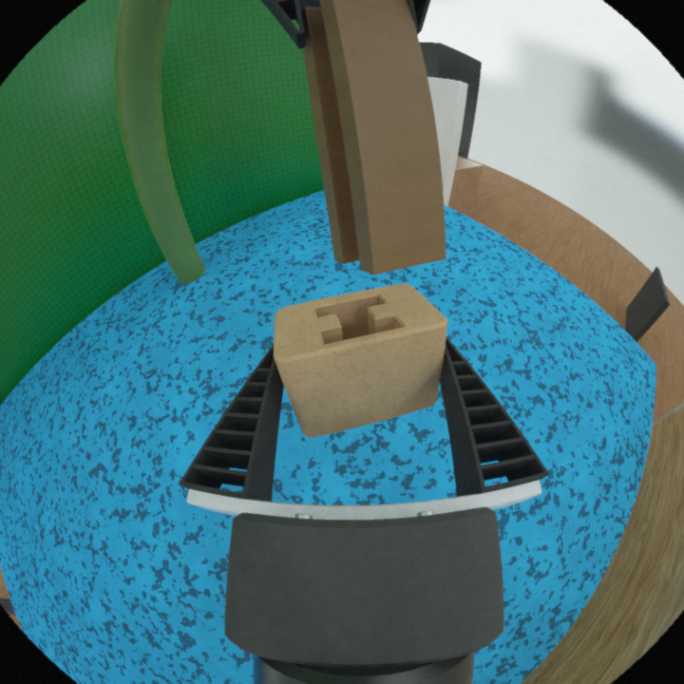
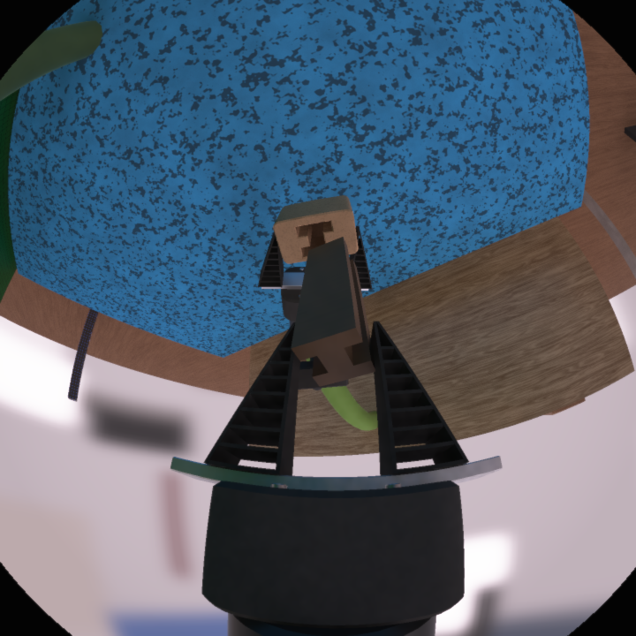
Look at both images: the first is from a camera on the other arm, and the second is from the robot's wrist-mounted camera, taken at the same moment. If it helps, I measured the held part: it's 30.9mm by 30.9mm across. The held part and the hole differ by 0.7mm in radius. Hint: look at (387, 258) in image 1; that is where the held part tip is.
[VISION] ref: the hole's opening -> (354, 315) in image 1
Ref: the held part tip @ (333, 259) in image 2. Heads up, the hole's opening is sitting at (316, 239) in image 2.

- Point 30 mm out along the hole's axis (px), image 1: (346, 249)
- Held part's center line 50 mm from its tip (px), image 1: (373, 128)
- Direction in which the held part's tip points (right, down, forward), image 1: [0.13, 0.85, 0.50]
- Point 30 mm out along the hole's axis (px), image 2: (315, 255)
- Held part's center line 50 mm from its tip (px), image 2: (334, 289)
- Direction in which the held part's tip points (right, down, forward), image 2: [0.03, -0.62, 0.79]
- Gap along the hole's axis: 26 mm
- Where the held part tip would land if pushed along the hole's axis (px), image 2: (332, 245)
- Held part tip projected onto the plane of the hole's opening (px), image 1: (390, 317)

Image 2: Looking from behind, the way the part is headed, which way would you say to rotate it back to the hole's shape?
Clockwise.

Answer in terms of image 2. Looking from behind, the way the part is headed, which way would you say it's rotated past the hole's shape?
Counterclockwise.

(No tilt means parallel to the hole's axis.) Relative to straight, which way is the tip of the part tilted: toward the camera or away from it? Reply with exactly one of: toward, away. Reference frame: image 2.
away

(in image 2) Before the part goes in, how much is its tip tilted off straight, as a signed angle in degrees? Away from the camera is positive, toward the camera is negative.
+5°

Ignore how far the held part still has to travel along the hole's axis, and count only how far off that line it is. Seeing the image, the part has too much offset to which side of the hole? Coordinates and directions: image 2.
The right

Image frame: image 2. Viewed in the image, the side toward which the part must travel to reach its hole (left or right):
Left

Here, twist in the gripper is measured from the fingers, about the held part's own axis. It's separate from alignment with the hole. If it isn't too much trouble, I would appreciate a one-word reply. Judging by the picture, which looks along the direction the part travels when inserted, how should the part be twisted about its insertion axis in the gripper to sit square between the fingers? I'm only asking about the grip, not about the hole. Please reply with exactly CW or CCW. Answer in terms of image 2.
CW

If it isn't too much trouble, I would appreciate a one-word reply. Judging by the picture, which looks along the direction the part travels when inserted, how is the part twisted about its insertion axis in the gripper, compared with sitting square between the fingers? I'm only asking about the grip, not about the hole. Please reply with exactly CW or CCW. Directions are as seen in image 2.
CCW

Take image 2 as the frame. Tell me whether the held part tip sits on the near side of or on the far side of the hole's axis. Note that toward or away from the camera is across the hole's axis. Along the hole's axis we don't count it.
Far side

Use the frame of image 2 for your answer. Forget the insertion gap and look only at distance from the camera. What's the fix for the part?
Move it toward the camera.

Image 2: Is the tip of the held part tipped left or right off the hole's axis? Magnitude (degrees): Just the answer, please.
Right, 1 degree
